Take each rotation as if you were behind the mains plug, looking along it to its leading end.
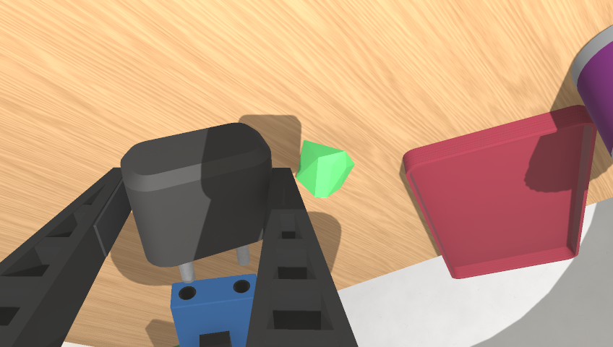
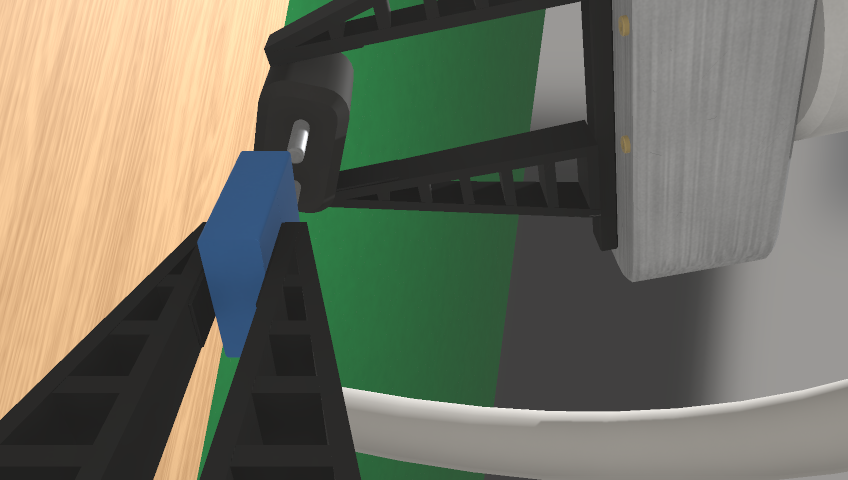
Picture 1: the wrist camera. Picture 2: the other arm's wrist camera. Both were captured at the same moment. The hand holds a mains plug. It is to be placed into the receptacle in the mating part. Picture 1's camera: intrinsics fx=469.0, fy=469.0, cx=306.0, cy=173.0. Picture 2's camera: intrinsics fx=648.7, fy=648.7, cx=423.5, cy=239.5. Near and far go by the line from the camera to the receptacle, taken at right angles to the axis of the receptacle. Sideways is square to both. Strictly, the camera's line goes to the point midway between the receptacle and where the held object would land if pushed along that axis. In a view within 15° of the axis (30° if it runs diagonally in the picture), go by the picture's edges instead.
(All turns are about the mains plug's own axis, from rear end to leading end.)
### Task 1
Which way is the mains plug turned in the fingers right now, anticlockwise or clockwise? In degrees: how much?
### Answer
25° anticlockwise

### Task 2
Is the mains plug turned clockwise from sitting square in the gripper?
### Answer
no
